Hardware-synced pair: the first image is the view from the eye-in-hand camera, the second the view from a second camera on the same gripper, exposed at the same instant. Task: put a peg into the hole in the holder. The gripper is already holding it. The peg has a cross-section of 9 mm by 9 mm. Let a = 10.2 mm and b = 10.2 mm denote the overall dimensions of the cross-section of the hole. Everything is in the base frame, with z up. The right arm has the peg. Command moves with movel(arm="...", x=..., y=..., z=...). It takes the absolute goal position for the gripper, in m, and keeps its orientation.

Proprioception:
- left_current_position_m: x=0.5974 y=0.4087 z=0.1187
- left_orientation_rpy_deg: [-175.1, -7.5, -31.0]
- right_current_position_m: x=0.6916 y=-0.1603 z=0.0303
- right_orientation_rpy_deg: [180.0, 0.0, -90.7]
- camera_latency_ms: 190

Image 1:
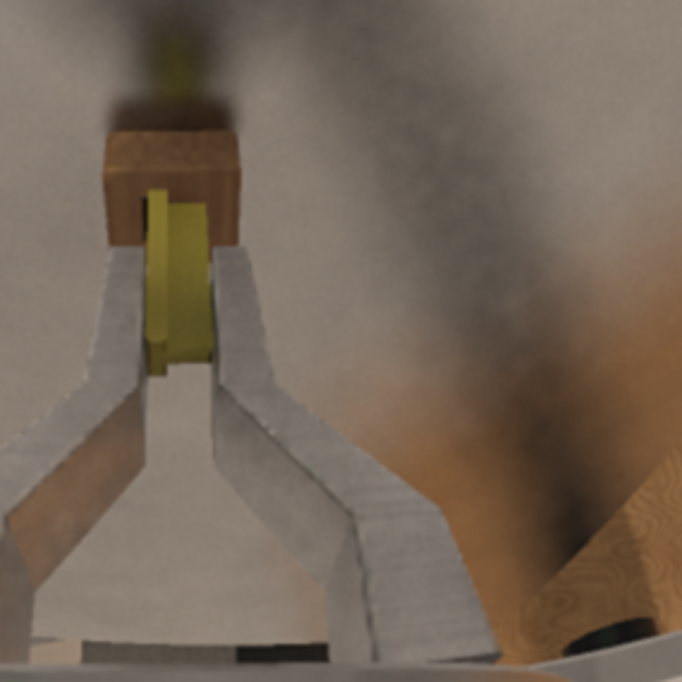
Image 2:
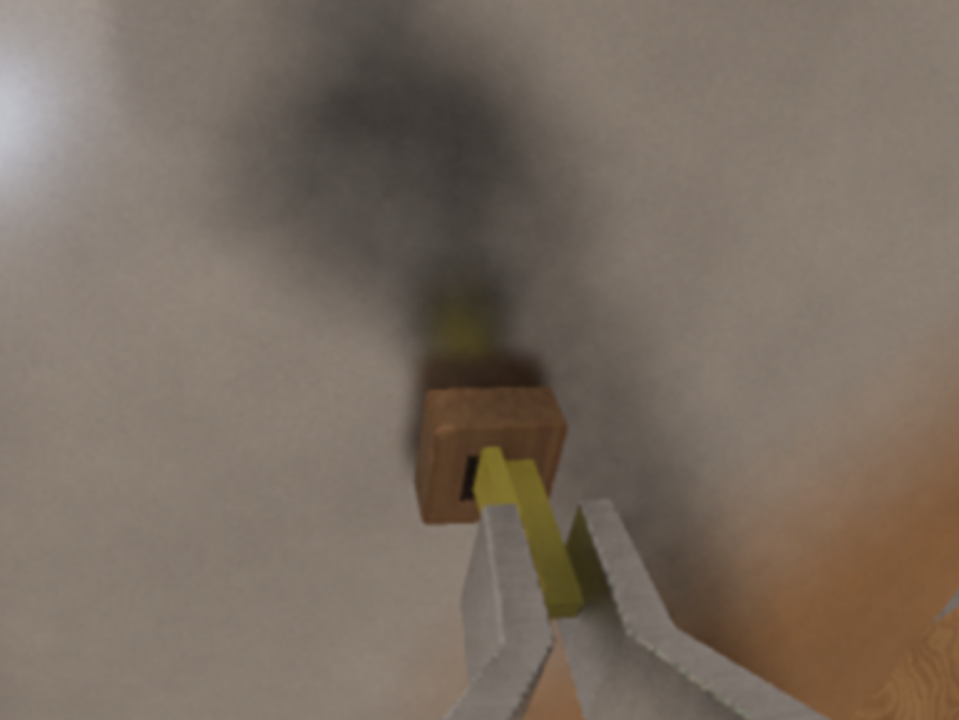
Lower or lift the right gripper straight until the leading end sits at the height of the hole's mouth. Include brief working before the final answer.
Now at x=0.6916 y=-0.1603 z=0.0303
Move by x=0.0000 y=0.0000 z=-0.0012
x: 0.6916 + 0.0000 = 0.6916
y: -0.1603 + 0.0000 = -0.1603
z: 0.0303 - 0.0012 = 0.0291
Final answer: movel(arm="right", x=0.6916, y=-0.1603, z=0.0291)
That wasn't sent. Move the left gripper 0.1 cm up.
movel(arm="left", x=0.5974, y=0.4087, z=0.1197)
